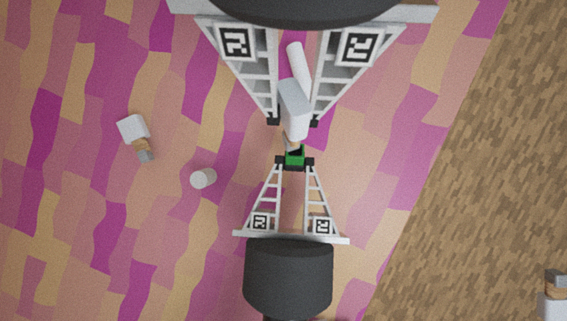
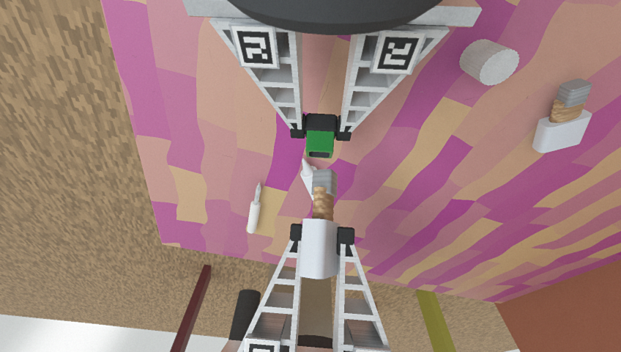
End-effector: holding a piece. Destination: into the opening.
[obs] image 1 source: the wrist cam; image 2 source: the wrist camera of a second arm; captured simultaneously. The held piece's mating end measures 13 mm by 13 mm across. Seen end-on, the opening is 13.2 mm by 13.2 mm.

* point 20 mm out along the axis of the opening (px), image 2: [317, 185]
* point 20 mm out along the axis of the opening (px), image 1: [296, 136]
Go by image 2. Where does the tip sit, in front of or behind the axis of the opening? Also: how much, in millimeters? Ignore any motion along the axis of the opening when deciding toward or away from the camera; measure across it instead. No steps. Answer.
2.4 mm in front
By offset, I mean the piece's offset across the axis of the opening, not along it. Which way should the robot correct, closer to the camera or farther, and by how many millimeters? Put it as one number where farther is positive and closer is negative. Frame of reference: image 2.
+2.4 mm
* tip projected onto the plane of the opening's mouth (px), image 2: [326, 154]
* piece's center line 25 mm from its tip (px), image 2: [323, 212]
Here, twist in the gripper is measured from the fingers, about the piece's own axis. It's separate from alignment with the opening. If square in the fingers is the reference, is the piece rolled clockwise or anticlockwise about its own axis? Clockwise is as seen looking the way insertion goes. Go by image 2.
anticlockwise
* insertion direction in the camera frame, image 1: [0.00, 0.53, 0.85]
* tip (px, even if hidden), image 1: [290, 144]
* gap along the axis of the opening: 11.7 mm
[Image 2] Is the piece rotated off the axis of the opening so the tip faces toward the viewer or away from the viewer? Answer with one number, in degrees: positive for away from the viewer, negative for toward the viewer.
7
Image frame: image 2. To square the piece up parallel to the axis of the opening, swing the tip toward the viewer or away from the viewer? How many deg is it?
7 deg toward
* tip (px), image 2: [325, 172]
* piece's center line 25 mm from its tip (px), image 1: [291, 127]
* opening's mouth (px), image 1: [295, 150]
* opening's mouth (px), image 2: [319, 154]
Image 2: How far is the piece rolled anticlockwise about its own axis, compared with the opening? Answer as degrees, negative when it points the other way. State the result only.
24
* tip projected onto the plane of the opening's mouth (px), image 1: [290, 152]
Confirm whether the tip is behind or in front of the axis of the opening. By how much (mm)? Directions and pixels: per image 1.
2.6 mm in front
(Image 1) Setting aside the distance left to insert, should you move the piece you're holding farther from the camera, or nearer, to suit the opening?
Farther
